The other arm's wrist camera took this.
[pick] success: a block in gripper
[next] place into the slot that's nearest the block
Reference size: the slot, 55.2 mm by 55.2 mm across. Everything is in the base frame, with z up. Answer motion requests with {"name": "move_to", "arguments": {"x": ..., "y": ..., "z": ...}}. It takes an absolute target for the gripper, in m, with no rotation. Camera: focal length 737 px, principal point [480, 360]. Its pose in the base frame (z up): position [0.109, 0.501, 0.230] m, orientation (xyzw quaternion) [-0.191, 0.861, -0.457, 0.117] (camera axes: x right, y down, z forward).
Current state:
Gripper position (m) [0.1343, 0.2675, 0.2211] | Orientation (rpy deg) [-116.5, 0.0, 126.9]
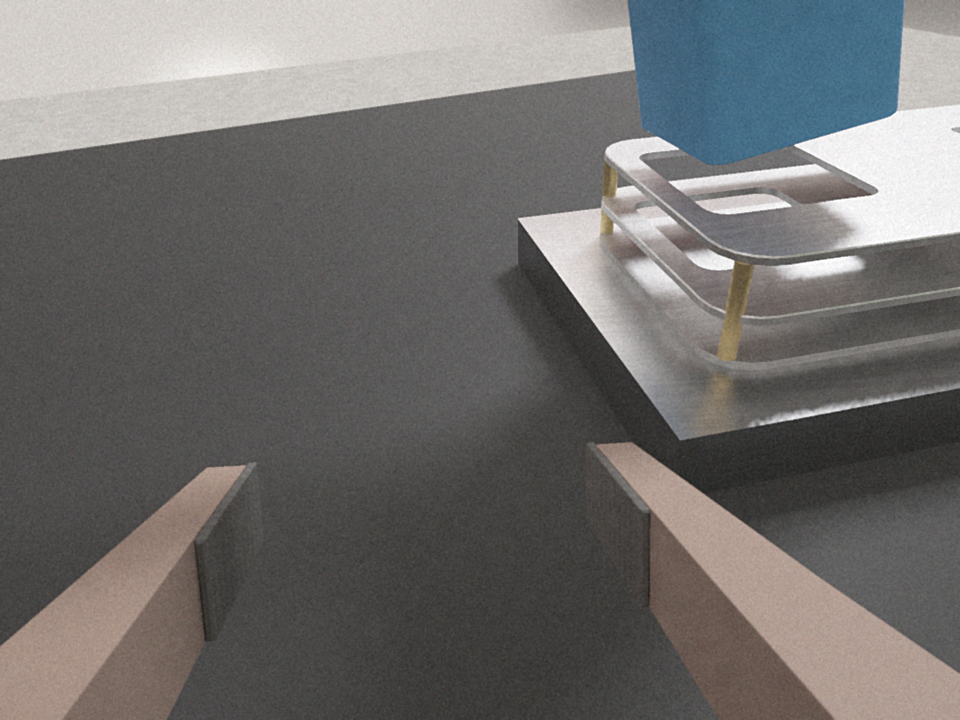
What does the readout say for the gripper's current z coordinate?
0.2211 m
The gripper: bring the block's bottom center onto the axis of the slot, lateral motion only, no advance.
{"name": "move_to", "arguments": {"x": 0.1343, "y": 0.2604, "z": 0.2211}}
